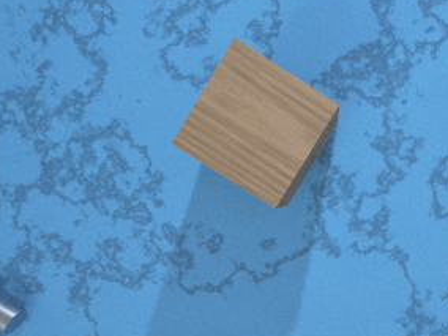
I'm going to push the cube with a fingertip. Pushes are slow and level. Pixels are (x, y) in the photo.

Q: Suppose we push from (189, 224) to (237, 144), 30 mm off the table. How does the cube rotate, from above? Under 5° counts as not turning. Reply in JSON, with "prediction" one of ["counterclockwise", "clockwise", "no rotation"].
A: {"prediction": "clockwise"}
